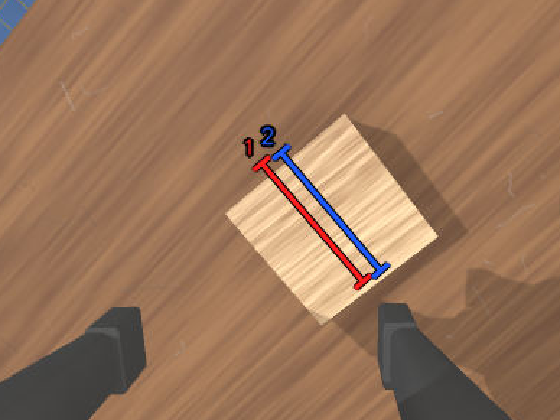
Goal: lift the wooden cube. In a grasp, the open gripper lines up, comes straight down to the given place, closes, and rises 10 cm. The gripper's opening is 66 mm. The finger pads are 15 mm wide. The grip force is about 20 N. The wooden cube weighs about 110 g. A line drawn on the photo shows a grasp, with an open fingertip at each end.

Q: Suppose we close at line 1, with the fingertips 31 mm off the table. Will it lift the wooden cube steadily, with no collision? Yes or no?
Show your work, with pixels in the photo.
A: Open fingertips: [261, 163] and [363, 281]
Way in: clear.
The fingers overlap it by 26 mm from their tips.
Width at the pads: 57 mm
Once gripped, the pads press on it head-on.
Weight: about 110 g
Center of mass: [332, 213], 8 mm horizontally from the middle of where it's gripped
The pads can hold that.
Answer: Yes
